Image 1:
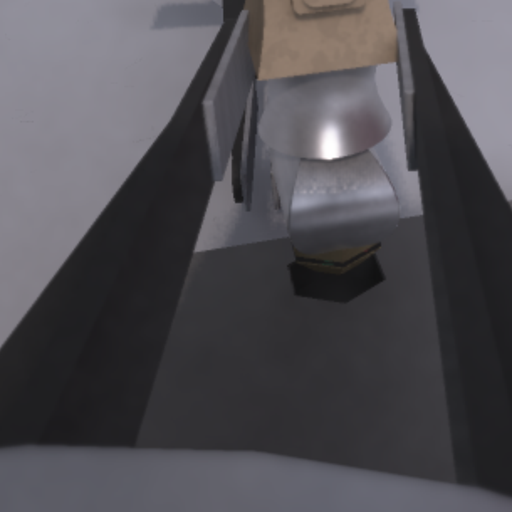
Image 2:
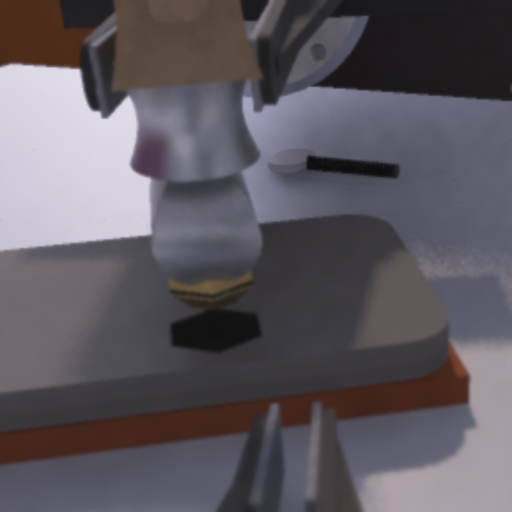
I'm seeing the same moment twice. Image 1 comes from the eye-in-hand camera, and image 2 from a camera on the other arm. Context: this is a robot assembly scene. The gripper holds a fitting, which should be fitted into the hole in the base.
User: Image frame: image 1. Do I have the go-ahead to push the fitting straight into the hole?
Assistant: Not yet. Move the fitting 3.3 mm farther from the camera. Then push it straight in.
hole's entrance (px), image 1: [335, 272]
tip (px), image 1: [335, 260]
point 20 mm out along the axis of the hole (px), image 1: [328, 181]
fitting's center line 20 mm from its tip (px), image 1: [328, 166]
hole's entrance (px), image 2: [215, 329]
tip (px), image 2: [212, 300]
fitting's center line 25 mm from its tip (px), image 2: [197, 177]
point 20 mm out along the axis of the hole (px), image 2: [203, 234]
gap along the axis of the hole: 4.9 mm
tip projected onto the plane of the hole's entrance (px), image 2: [215, 322]
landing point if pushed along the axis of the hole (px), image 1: [337, 282]
